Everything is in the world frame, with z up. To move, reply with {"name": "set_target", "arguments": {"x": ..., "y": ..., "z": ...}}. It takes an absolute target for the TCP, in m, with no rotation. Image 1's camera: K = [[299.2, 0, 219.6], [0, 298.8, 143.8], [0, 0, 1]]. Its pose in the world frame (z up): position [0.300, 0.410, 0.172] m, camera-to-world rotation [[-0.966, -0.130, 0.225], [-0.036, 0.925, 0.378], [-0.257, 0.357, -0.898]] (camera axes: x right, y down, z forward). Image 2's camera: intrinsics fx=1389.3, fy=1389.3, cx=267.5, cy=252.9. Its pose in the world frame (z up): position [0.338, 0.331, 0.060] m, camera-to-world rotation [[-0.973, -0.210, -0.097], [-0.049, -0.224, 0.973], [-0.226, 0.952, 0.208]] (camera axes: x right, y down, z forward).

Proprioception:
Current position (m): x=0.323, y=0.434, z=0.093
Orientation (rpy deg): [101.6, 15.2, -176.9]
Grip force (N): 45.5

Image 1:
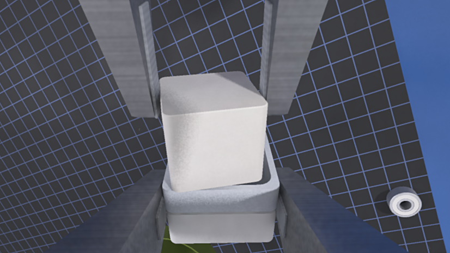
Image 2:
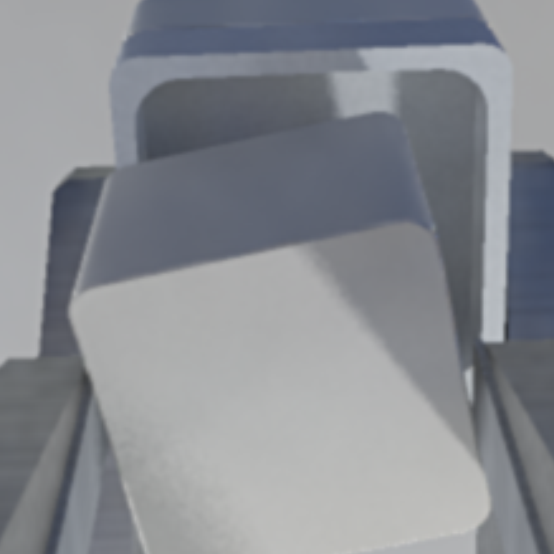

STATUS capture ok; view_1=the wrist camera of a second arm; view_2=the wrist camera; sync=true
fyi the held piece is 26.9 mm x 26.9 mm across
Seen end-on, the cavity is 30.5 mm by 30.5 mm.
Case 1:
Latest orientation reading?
[101.6, 15.2, -176.9]
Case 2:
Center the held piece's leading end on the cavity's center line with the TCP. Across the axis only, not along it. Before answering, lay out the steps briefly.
Now at x=0.323, y=0.434, z=0.093
Move by x=-0.002, y=-0.001, z=-0.004
x: 0.323 - 0.002 = 0.321
y: 0.434 - 0.001 = 0.433
z: 0.093 - 0.004 = 0.089
Answer: {"name": "set_target", "arguments": {"x": 0.321, "y": 0.433, "z": 0.089}}
